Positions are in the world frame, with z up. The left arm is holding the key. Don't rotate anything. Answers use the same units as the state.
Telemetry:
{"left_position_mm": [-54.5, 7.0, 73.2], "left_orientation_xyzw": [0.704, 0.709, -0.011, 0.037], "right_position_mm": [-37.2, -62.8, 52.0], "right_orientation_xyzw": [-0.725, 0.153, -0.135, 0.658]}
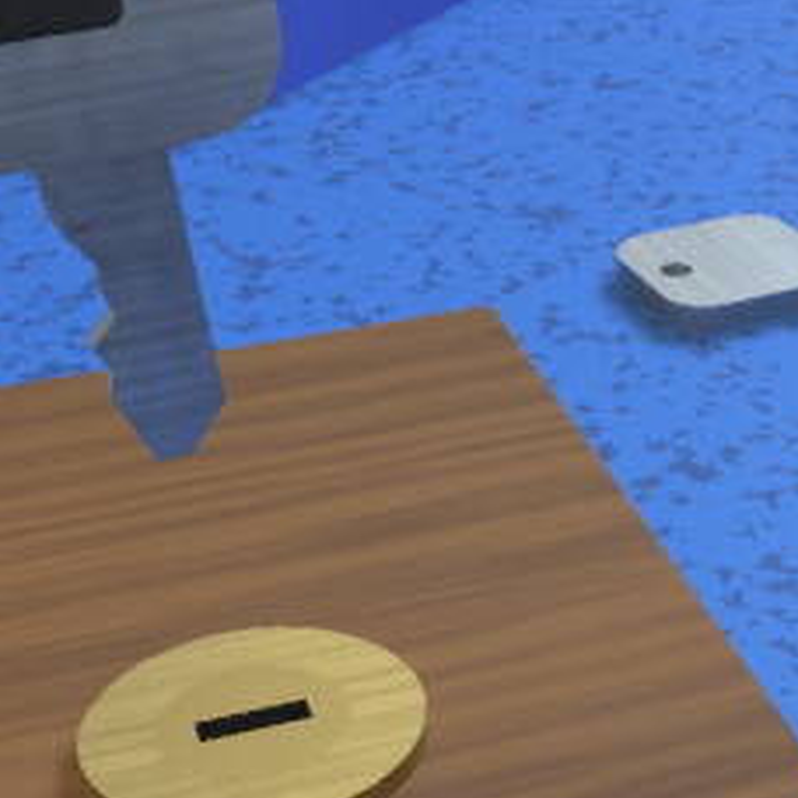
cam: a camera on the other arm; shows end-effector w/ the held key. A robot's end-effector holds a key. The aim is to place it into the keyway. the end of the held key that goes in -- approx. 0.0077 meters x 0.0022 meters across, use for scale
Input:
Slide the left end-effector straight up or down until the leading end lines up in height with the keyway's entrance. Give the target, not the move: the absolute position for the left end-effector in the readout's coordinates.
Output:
[-54.5, 7.0, 51.8]
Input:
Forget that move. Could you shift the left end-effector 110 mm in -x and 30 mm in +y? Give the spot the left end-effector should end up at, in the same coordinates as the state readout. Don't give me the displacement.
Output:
[-164.5, 37.0, 73.2]
